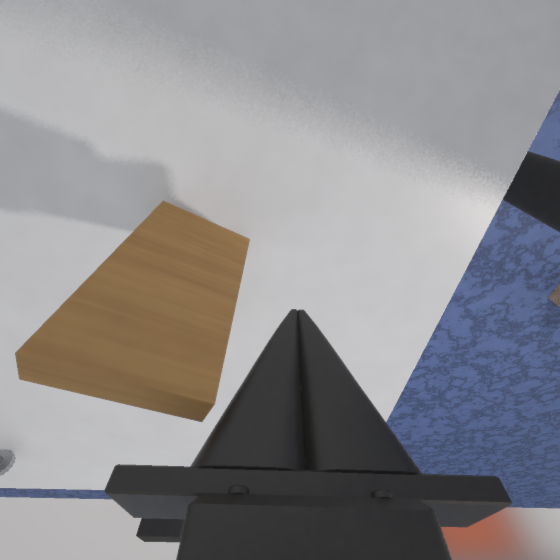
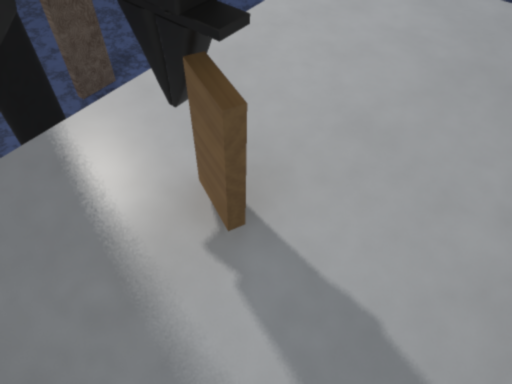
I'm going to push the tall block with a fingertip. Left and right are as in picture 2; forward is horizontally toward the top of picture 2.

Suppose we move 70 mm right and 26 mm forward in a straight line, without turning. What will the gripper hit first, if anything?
Nothing
